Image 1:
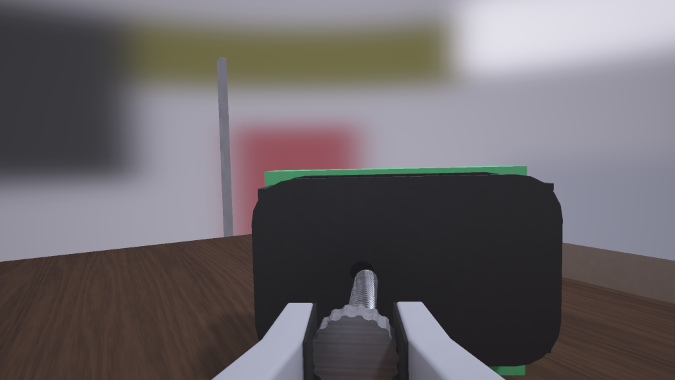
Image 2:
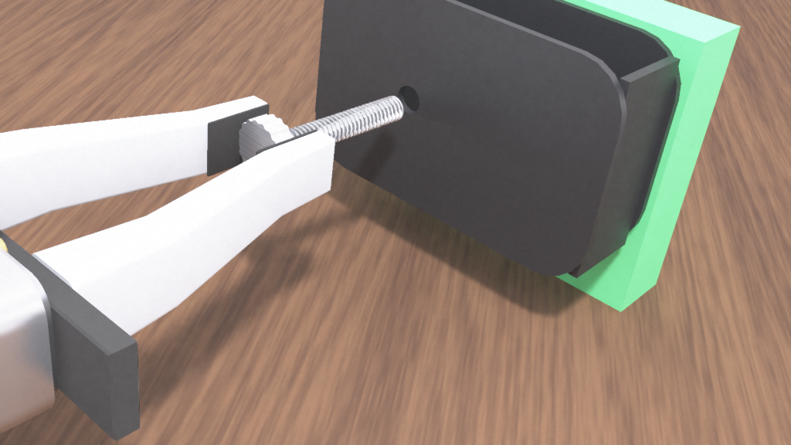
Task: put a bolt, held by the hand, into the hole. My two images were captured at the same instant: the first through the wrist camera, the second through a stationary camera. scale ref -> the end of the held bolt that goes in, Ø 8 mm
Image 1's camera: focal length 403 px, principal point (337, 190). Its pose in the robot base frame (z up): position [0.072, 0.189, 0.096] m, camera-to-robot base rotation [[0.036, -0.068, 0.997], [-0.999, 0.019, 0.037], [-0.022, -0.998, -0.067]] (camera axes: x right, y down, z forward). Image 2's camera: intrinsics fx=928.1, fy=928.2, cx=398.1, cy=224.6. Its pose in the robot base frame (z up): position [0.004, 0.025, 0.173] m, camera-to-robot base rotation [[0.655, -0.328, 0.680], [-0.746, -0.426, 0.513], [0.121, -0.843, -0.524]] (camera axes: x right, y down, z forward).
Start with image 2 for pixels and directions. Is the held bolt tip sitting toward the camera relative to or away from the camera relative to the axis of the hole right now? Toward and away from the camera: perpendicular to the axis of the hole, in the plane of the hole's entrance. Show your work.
Image 2: tip at (395, 108), hole at (408, 99)
Image 1: tip at (366, 280), hole at (362, 273)
Let g be the gap along the axis, d the offset away from image 2's camera, and s the offset downward in image 2
s ≈ 1.0 mm
In image 2 it looks 4.6 mm out along the axis: 0.69 g + 0.73 d = 4.6
In image 1 it looks 1.2 mm across the axis (right is positive): -0.85 d + 0.53 s = 1.2
Solving: g = 7.5 mm, d = -0.8 mm
Answer: toward
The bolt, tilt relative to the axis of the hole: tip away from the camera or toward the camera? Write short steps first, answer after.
If it were straight, the bolt would be seen about 44° from end-on
It's seen about 50° from end-on
Its tail end leans 50 - 44 = 6° away from the camera, so its tip points toward the camera
Answer: toward
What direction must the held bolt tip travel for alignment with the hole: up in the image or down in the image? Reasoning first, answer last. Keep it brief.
Tip at (395, 108), hole at (408, 99)
Gap along the axis ≈ 7.4 mm
Pushed straight in, it lands at (411, 102)
Its miss has a component of 3.3 px down in the image
Scale that way ≈ 3.27 px/mm
Offset = 3.3 / 3.27 = 1.0 mm
Answer: up
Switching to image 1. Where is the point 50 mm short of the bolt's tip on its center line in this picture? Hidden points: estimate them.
(354, 355)
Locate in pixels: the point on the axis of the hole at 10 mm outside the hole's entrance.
(362, 281)
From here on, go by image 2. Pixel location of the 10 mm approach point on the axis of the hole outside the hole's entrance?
(387, 107)
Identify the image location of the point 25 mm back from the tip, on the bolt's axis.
(332, 129)
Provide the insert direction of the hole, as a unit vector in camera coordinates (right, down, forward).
[0.66, -0.33, 0.68]
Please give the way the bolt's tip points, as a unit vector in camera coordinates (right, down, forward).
[0.72, -0.32, 0.62]
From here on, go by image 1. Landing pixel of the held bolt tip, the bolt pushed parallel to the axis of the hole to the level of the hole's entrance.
(365, 274)
